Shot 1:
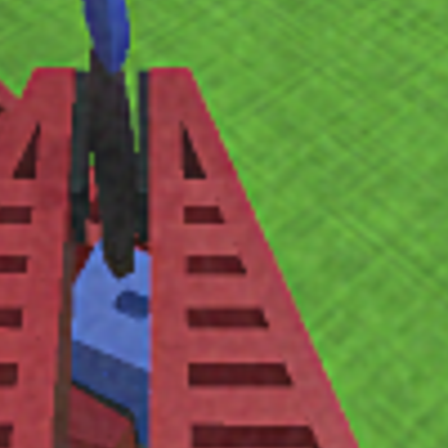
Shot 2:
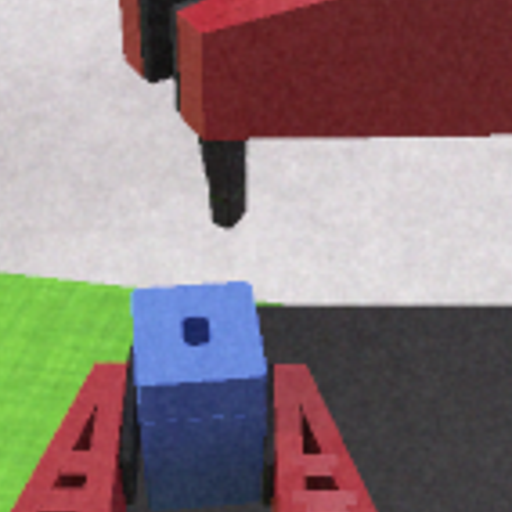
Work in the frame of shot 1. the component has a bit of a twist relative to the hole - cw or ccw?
cw
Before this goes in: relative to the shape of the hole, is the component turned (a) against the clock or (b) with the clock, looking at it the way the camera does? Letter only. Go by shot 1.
b
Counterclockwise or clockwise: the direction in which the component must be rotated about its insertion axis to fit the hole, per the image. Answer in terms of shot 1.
counterclockwise
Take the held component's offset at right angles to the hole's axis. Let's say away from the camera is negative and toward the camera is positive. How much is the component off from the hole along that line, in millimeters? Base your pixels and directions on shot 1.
+4 mm
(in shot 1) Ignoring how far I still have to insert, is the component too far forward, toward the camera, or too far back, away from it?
It's too far forward.
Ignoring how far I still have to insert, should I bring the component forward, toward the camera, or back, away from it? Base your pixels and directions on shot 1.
I should bring it back.
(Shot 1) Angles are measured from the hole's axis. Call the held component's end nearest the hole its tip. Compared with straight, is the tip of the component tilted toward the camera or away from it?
The tip is tilted 2.7° toward the camera.
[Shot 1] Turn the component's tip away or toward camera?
away
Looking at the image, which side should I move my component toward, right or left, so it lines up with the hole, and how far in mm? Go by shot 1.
Right, 2 mm
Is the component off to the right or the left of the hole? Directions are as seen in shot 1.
It's off to the left.
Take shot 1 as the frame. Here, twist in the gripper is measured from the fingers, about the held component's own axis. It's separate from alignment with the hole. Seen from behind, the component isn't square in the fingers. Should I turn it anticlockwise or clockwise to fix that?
clockwise
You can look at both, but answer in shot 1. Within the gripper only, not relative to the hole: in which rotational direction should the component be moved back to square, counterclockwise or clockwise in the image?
Clockwise
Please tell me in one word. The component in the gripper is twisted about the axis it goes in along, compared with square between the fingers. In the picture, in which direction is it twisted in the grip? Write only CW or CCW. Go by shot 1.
CCW
